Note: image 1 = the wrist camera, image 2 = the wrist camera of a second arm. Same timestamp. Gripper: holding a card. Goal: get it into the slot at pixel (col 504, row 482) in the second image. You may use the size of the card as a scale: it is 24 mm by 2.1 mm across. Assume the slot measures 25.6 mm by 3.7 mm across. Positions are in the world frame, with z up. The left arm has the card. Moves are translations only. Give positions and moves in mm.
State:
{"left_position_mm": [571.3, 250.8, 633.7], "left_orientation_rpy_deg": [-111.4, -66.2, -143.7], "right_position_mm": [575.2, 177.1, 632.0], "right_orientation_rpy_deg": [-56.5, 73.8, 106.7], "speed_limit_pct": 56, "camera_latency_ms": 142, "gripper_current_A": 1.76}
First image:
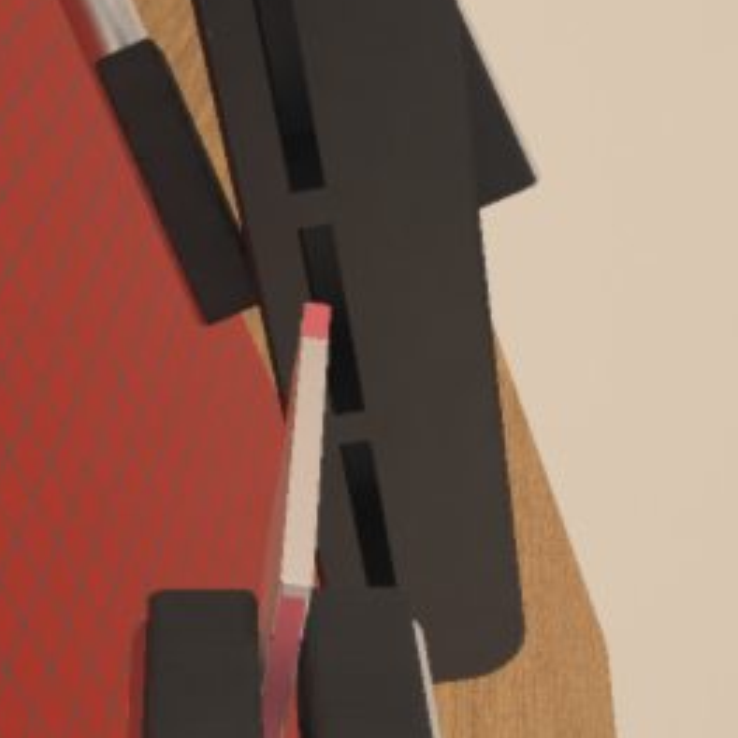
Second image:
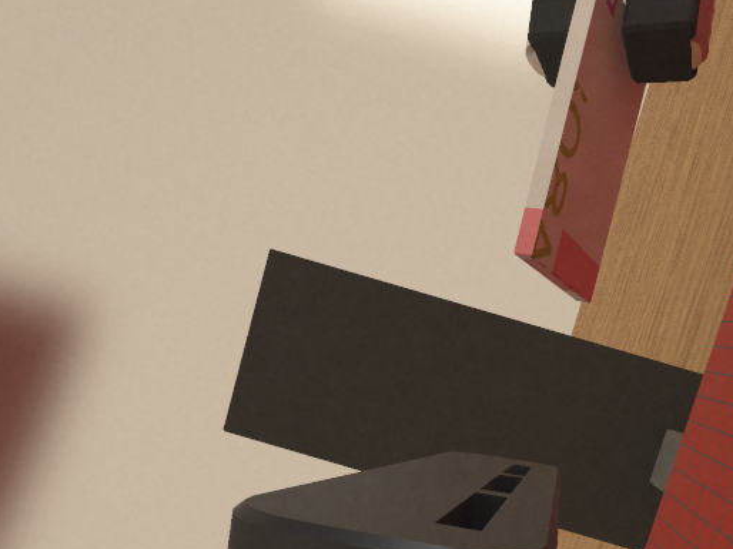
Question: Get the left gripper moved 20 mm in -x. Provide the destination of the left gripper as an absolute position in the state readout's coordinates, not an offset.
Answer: [551.3, 250.8, 633.7]
